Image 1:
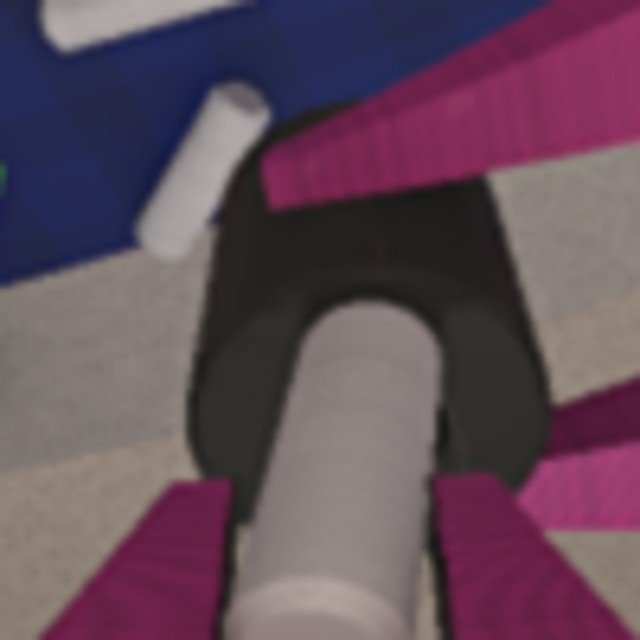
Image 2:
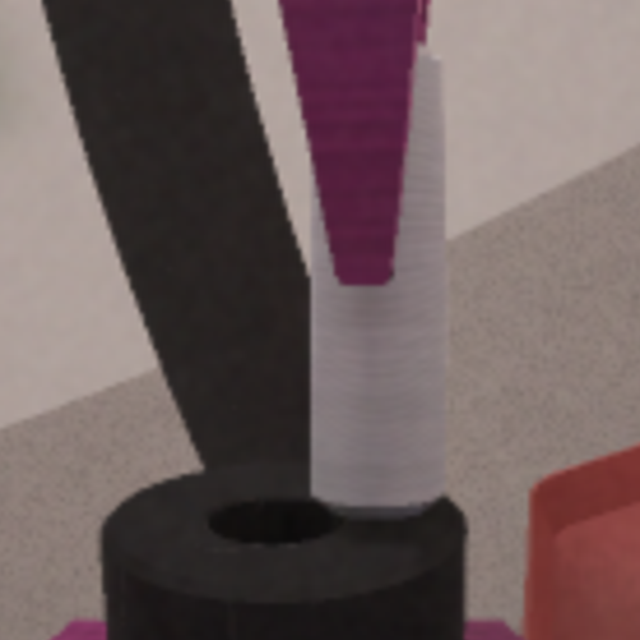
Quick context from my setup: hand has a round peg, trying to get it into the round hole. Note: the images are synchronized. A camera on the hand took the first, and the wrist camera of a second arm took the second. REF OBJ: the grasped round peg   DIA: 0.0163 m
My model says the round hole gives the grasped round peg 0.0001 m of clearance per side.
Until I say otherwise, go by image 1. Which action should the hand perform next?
Swing the round peg's rear end 7° to the right, pivoting on its tip. Shift the round peg 0.0125 m further from the camera. Then guide it straight in.

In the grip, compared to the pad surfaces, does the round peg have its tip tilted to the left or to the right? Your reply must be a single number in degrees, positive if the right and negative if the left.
7
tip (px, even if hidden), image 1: (371, 355)
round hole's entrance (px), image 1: (378, 434)
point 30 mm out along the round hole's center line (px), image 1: (388, 579)
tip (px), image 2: (377, 506)
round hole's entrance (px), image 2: (274, 517)
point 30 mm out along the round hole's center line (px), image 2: (268, 285)
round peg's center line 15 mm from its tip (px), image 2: (378, 389)
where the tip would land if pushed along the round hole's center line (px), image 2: (377, 517)
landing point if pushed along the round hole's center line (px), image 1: (371, 349)

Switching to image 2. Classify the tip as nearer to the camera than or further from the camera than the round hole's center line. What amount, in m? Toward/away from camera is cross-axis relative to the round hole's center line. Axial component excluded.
0.0008 m nearer

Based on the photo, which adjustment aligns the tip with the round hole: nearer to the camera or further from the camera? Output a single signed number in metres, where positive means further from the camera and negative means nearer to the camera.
0.0008

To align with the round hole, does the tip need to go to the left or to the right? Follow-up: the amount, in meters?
0.0125 m left
